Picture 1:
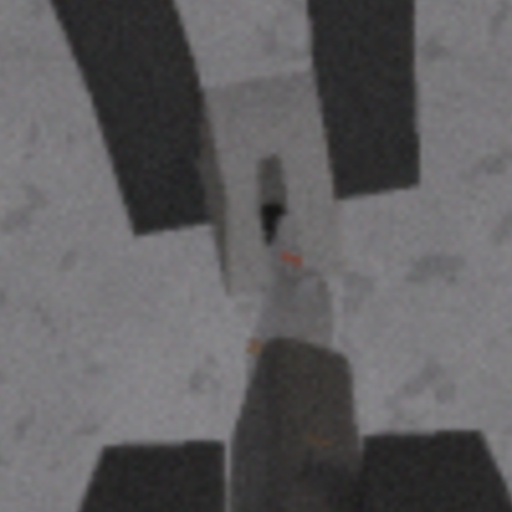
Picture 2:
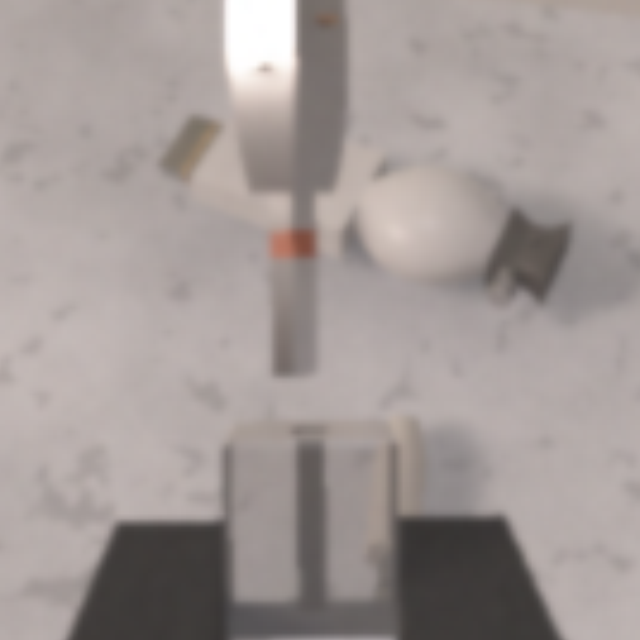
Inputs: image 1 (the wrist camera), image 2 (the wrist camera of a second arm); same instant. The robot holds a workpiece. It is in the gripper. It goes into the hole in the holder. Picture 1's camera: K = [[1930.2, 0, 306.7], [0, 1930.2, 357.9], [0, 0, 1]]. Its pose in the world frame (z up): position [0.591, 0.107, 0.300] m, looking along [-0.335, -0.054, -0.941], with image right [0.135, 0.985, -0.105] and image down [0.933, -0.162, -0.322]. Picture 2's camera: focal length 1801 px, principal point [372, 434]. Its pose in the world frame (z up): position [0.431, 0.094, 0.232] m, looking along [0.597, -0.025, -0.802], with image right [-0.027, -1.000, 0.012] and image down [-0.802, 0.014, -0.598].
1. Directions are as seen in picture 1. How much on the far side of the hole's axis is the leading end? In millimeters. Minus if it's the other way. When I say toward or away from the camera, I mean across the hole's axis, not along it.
-1
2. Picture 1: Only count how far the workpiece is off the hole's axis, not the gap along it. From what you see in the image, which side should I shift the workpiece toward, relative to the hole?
The left
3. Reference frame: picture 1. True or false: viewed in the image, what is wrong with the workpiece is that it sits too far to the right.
True
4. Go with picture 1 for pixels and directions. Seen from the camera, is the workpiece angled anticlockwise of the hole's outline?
No
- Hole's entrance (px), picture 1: [274, 224]
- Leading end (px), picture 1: [284, 234]
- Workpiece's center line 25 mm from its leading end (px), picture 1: [288, 350]
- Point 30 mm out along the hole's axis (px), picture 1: [278, 362]
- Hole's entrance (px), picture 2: [310, 429]
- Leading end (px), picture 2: [295, 375]
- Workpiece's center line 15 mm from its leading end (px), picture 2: [292, 174]
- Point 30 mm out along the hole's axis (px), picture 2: [303, 26]
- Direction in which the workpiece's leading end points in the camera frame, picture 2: [0.01, 0.99, 0.11]
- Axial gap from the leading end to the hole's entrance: 4 mm
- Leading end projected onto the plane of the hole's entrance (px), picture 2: [296, 430]
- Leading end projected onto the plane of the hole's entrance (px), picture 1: [283, 217]
